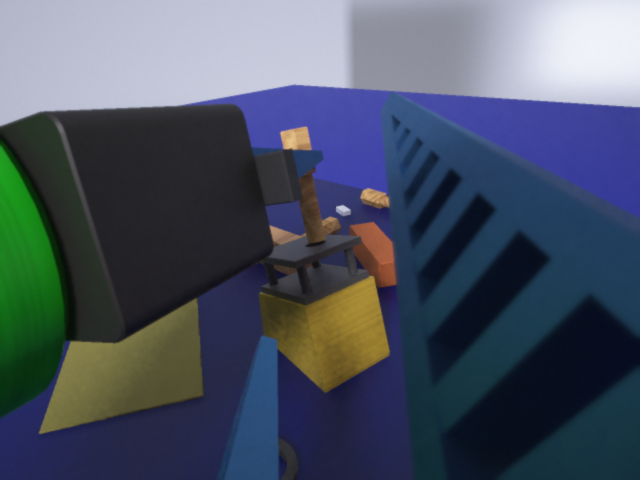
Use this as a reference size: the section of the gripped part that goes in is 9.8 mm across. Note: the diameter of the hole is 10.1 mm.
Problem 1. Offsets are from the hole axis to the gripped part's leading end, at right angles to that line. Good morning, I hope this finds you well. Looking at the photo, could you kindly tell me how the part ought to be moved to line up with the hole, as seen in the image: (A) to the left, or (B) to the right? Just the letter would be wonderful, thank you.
A

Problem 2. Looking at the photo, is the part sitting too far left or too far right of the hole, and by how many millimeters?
Too far right, 1.0 mm

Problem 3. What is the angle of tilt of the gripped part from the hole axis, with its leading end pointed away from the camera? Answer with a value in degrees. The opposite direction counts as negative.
1

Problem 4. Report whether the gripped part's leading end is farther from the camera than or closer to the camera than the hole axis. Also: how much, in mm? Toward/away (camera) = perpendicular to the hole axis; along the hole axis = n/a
Hard to tell from this view: probably between 0.0 mm and 11.0 mm farther. I'd look again from closer, or from another side.
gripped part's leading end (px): [316, 240]
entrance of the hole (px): [315, 243]
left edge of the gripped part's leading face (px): [307, 242]
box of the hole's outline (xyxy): [306, 240, 324, 246]
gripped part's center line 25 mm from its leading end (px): [306, 194]
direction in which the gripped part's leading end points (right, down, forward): [0.20, 0.96, 0.21]
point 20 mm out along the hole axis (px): [306, 207]
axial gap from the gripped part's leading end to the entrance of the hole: 1.2 mm
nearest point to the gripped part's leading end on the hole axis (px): [314, 241]
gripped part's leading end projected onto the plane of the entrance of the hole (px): [317, 242]
